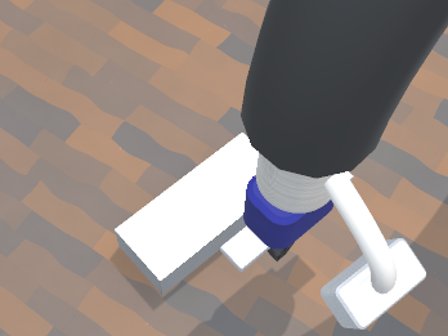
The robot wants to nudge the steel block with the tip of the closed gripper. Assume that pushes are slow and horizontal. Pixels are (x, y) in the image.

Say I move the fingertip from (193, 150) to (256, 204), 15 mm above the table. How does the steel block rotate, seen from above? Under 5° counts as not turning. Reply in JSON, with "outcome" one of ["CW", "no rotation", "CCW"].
{"outcome": "CW"}
